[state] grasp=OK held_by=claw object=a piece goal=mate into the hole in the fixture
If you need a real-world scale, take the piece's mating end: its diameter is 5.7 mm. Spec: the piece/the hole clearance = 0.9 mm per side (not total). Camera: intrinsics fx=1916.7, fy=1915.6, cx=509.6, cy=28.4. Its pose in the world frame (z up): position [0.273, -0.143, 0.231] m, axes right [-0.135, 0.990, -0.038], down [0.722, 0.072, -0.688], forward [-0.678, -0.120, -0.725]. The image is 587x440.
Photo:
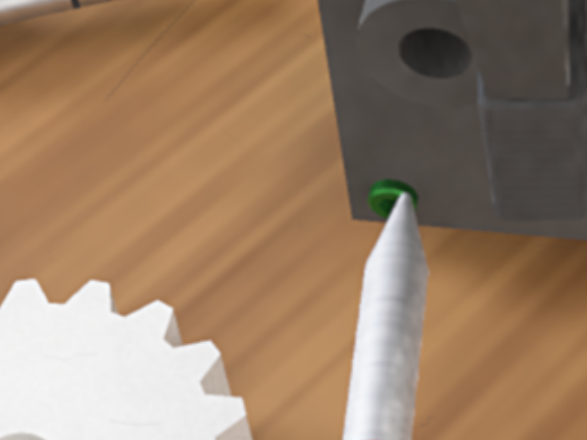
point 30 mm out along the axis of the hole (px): (380, 301)
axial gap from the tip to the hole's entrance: 0.017 m
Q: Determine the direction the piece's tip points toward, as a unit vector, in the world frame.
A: [-1.00, -0.08, 0.00]
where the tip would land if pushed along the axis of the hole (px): (435, 61)
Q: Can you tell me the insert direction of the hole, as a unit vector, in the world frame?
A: [-1.00, 0.00, 0.00]
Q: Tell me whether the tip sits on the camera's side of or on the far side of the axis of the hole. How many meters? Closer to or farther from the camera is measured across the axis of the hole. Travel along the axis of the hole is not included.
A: 0.001 m to the far side
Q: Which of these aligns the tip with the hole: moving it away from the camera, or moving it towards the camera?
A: towards
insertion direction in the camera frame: [0.14, -0.72, 0.68]
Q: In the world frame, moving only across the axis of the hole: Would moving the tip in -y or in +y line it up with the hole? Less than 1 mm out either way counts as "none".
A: none
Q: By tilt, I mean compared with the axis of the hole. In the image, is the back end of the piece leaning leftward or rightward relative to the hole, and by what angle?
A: Rightward, 4.5°
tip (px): (405, 196)
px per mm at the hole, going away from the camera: 6.7
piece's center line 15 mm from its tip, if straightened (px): (376, 329)
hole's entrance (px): (435, 53)
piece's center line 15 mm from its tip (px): (390, 329)
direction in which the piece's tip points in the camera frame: [0.05, -0.72, 0.69]
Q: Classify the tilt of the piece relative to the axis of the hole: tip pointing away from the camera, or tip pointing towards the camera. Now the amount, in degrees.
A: 1.1° away
